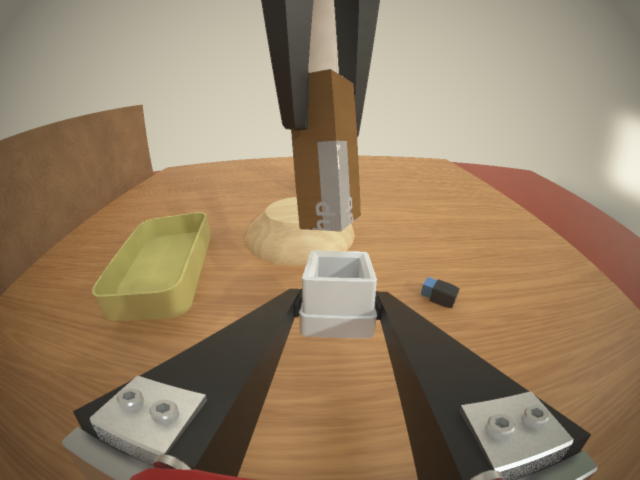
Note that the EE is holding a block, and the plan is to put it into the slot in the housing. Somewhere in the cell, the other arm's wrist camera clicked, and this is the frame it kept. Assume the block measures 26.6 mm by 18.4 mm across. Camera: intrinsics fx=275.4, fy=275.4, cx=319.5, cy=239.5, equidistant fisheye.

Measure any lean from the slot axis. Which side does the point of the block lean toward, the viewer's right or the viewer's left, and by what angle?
The viewer's right, 4.3°

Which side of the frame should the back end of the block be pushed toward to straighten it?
Right

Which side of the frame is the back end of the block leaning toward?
Left

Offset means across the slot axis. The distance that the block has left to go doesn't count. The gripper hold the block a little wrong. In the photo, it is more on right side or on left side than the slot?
Left side

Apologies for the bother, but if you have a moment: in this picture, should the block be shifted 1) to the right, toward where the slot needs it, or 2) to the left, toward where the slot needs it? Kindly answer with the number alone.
1

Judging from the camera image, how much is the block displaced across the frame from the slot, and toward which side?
4 mm toward the left

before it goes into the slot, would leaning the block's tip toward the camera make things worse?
no
